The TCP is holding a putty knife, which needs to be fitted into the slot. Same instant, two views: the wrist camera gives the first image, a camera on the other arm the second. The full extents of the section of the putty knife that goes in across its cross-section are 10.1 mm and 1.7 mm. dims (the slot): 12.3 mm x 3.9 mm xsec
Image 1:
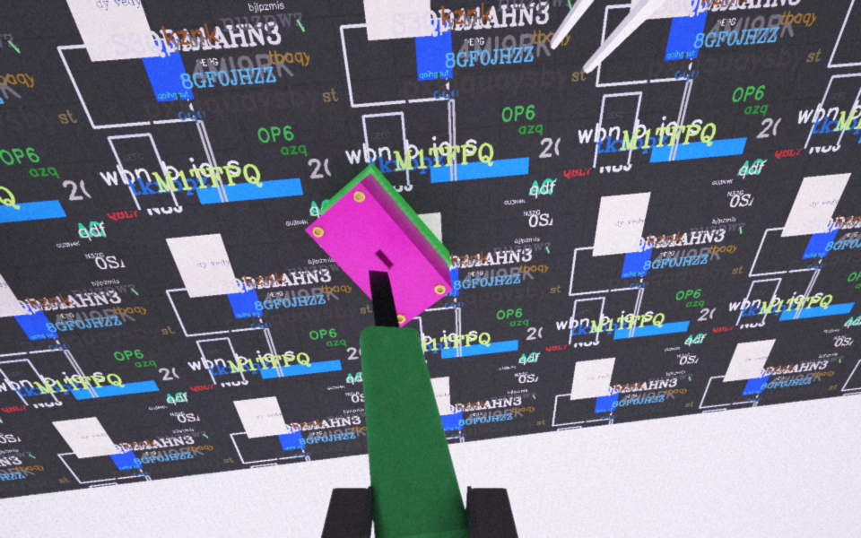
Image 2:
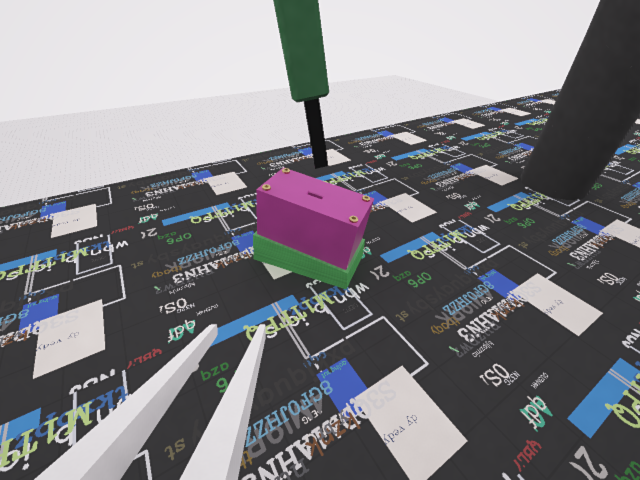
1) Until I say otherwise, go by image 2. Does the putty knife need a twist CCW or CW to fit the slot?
It needs a 38° twist CW.

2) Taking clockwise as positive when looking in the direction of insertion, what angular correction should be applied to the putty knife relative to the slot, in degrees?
38°

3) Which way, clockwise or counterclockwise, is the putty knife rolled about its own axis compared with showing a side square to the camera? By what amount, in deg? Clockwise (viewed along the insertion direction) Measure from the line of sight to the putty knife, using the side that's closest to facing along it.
Can't tell exactly from this view: somewhere between 1 deg counterclockwise and 34 deg counterclockwise. A closer look or another angle would help.

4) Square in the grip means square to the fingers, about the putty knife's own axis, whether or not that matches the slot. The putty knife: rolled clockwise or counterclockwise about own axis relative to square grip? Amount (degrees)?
clockwise, 14 deg

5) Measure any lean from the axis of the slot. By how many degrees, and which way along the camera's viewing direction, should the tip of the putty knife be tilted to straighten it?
6° away from the camera

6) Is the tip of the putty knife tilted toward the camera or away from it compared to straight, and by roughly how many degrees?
Toward the camera, 6°

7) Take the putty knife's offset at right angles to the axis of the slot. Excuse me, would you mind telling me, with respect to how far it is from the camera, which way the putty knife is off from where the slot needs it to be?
Too near the camera
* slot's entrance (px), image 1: (384, 259)
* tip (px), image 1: (378, 271)
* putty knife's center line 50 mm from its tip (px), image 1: (390, 341)
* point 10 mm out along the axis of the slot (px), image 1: (382, 265)
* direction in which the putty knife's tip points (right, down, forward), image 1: [-0.19, -0.55, 0.81]
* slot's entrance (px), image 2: (315, 195)
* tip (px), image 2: (321, 167)
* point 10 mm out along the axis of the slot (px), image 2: (316, 183)
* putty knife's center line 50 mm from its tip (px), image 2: (309, 91)
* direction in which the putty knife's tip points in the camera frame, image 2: [0.15, 0.81, 0.56]
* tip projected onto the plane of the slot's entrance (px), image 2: (317, 196)
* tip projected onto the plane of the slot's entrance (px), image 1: (382, 255)
